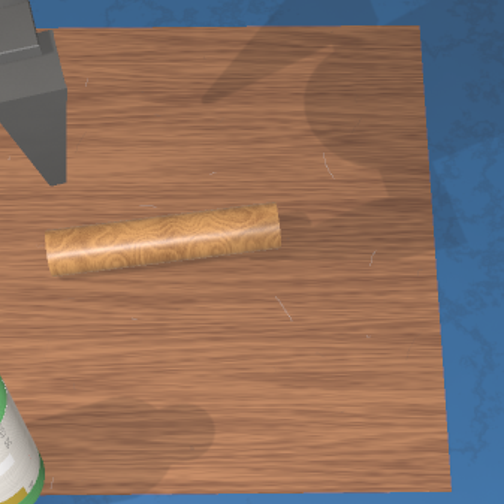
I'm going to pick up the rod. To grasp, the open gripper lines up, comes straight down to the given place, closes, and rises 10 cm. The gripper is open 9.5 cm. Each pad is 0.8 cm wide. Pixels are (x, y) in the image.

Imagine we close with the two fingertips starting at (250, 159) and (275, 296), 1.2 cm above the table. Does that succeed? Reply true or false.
true
